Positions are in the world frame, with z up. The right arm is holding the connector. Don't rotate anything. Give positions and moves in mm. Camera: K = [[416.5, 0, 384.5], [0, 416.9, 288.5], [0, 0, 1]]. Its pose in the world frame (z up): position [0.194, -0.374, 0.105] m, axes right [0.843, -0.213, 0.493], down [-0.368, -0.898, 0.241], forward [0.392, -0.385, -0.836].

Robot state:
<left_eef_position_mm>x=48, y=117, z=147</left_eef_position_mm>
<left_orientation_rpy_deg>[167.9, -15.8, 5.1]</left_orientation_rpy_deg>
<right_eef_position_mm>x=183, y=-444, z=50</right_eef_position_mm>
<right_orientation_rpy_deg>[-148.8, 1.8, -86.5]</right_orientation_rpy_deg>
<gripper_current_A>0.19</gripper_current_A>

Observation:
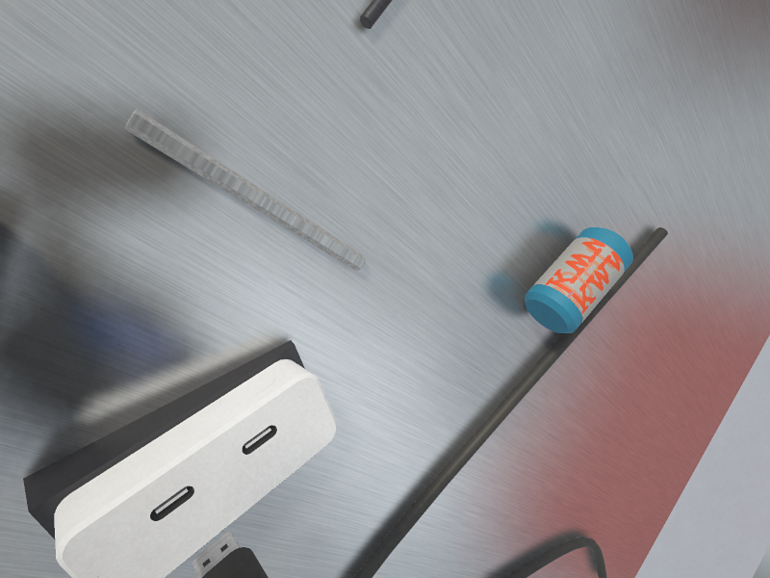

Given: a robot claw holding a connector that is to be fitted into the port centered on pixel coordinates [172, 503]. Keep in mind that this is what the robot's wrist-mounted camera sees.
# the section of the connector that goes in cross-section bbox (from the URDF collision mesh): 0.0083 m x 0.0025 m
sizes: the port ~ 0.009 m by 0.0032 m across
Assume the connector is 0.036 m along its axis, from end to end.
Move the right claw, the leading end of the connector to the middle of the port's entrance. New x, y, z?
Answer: x=179, y=-437, z=40
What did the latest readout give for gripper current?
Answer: 0.19 A
